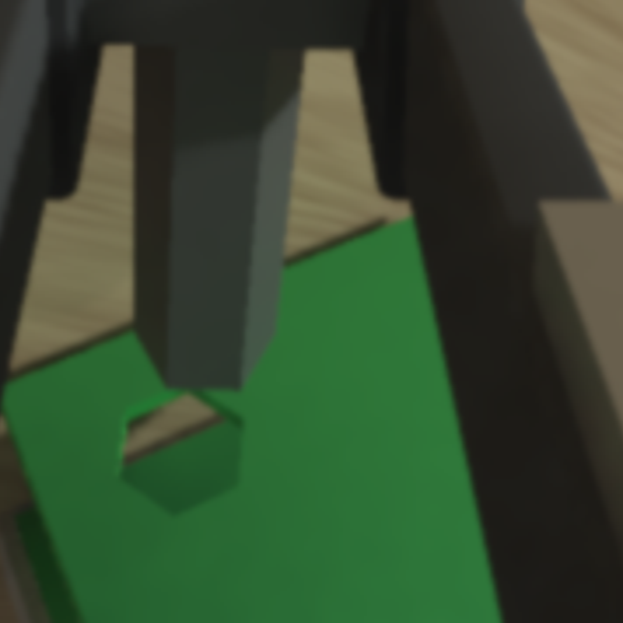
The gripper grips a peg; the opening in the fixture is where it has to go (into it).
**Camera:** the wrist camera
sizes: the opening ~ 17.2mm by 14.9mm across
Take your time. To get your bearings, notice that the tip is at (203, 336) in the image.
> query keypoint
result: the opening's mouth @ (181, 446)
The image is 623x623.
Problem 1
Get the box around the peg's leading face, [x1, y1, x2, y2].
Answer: [145, 288, 262, 387]
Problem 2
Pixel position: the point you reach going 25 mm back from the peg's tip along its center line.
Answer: (211, 199)
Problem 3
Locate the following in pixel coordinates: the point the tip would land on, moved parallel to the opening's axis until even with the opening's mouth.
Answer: (202, 452)
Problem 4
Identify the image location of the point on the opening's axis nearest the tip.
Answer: (180, 330)
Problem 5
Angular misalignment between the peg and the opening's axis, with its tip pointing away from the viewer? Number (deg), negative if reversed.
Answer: -1
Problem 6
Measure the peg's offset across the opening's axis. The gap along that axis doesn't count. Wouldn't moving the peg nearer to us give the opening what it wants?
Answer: No
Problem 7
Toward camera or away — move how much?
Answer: 1 mm away from the camera.
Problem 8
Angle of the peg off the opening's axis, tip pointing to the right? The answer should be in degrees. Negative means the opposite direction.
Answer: -1
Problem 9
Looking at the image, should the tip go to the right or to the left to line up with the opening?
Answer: left
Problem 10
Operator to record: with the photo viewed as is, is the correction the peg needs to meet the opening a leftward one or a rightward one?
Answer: Leftward
